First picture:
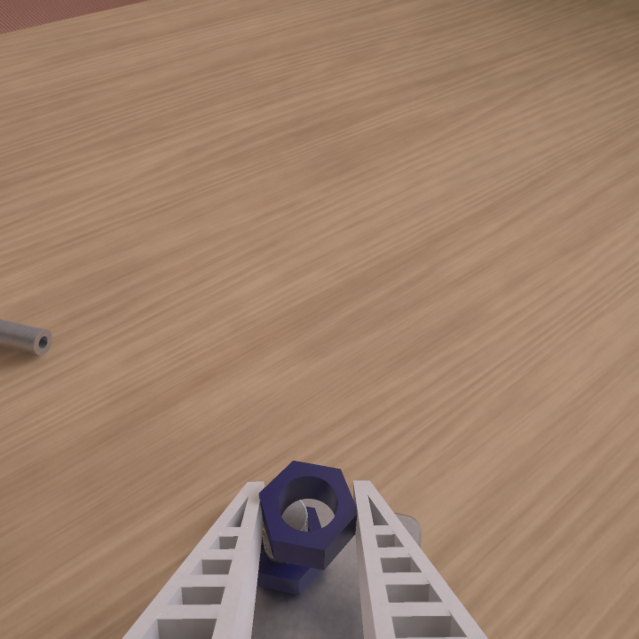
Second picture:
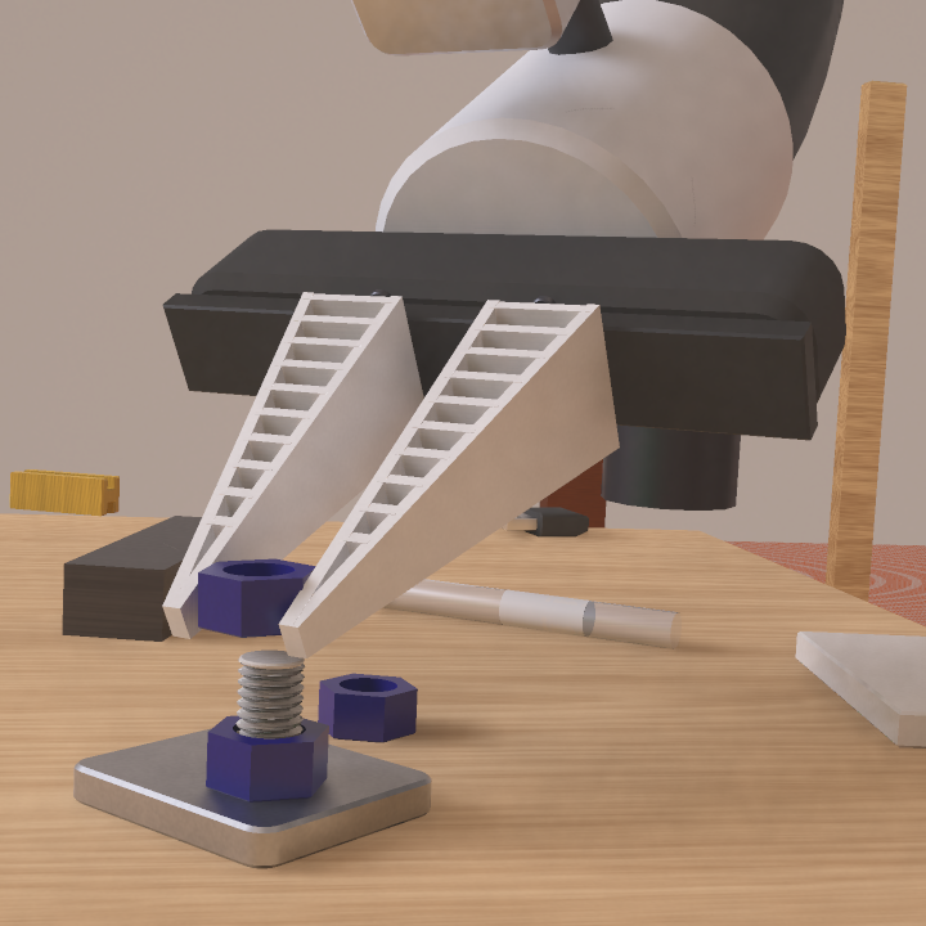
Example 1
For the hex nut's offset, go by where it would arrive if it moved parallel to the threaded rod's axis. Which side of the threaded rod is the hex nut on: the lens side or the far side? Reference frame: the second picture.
the far side

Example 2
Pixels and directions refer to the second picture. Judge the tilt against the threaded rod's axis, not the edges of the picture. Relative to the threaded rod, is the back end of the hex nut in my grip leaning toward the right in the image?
No

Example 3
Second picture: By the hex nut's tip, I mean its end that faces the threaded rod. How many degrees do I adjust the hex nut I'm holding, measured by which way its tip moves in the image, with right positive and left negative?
-2°

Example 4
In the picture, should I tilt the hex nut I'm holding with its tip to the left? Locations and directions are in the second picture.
Yes

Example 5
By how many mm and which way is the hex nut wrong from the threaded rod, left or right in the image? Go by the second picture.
2.2 mm left
